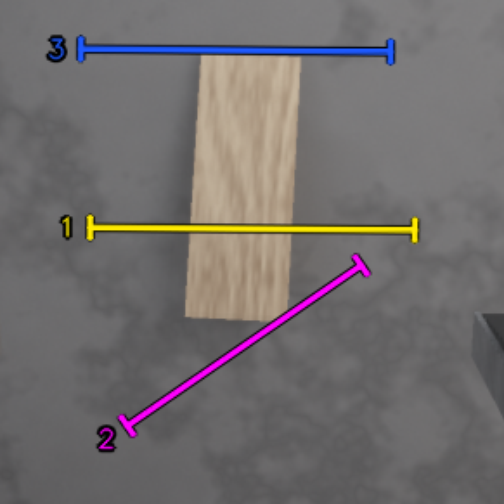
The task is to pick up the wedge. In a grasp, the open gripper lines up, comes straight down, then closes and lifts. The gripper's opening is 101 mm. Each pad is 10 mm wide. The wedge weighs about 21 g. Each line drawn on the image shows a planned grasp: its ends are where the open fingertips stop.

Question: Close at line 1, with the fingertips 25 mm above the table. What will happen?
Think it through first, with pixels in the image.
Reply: Open fingertips: [90, 227] and [414, 230]
Way in: clear.
Between the pads: nothing. They close 9 mm short of it.
Answer: The fingers miss it, and close on air.
